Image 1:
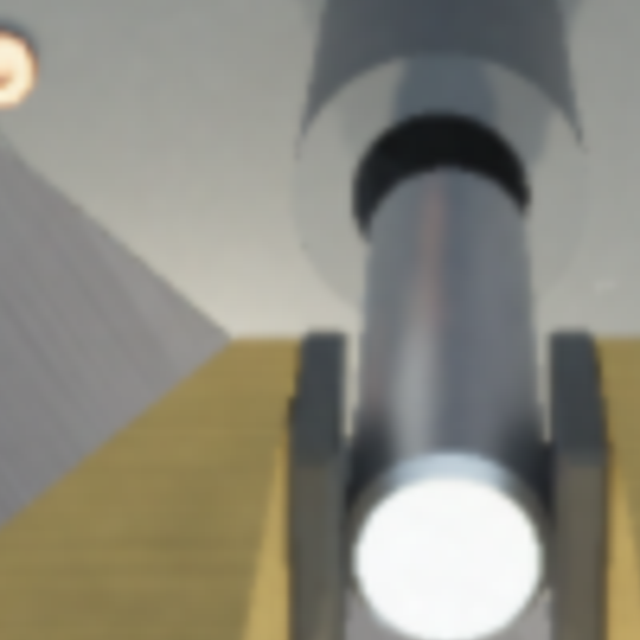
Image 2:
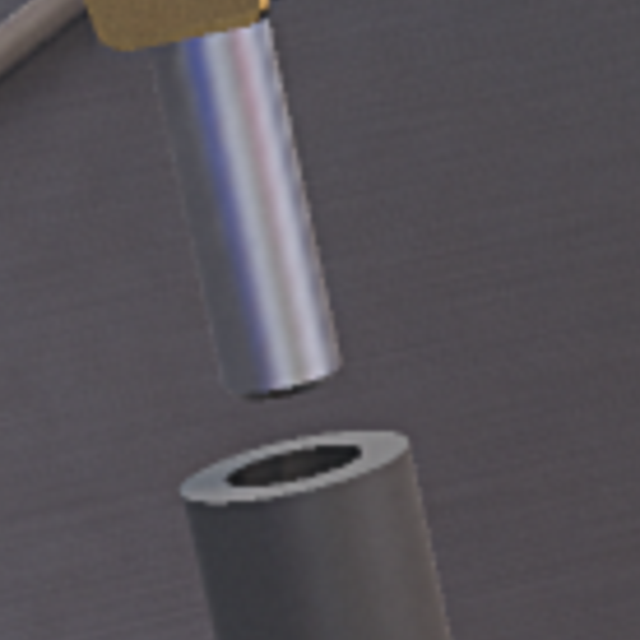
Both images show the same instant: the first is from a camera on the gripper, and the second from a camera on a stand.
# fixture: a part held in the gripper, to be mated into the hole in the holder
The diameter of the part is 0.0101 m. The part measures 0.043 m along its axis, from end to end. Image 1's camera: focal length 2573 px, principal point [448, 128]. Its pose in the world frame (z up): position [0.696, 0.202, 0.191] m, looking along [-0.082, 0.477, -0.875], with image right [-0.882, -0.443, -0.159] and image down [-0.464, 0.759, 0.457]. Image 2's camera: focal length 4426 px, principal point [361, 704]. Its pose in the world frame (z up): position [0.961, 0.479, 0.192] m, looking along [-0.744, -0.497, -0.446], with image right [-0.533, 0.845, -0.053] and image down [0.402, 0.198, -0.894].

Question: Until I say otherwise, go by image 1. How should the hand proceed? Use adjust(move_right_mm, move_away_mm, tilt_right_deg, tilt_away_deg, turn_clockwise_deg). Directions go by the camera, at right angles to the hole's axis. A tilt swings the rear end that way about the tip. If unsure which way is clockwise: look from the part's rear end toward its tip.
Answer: adjust(-0.5, -0.6, 0, 0, 0)
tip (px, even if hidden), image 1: [448, 240]
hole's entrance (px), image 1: [440, 197]
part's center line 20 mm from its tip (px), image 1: [448, 365]
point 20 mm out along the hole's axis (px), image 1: [439, 310]
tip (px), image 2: [284, 386]
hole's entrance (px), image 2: [294, 465]
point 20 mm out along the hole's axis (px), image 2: [242, 234]
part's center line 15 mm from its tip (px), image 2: [246, 211]
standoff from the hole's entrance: 6.7 mm
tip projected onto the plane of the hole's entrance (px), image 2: [301, 463]
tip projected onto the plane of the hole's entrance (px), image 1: [448, 205]
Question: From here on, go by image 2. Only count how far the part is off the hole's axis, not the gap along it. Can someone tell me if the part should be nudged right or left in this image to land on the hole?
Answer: It should be nudged left.
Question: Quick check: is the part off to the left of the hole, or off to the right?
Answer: It's off to the right.
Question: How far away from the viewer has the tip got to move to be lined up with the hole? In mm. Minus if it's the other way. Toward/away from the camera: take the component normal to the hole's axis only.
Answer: -0.4
